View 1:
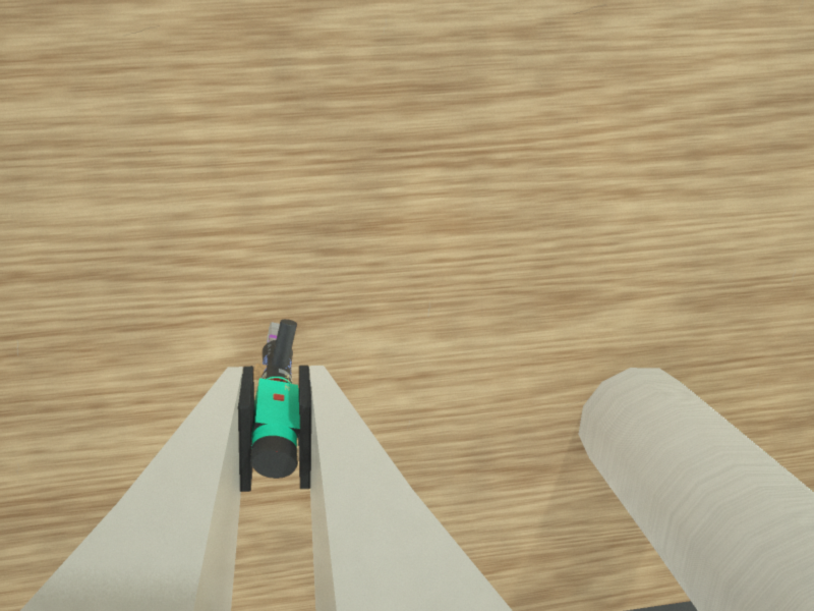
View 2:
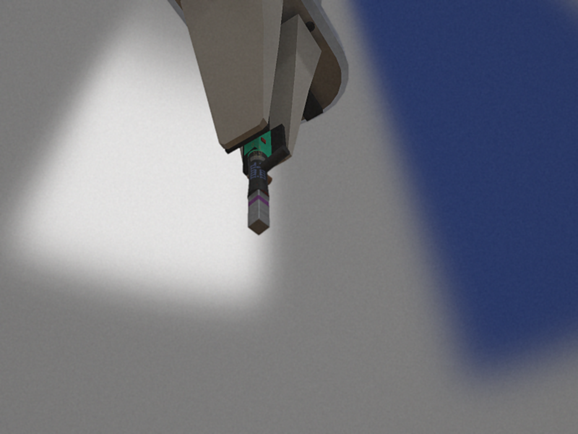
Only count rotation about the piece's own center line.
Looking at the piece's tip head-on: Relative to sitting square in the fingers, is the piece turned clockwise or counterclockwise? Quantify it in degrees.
11.7° counterclockwise

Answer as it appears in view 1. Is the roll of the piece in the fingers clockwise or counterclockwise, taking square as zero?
clockwise

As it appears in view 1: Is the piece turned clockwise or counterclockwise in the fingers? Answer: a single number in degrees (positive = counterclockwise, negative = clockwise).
-11.7

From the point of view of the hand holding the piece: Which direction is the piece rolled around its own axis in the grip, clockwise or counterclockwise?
clockwise
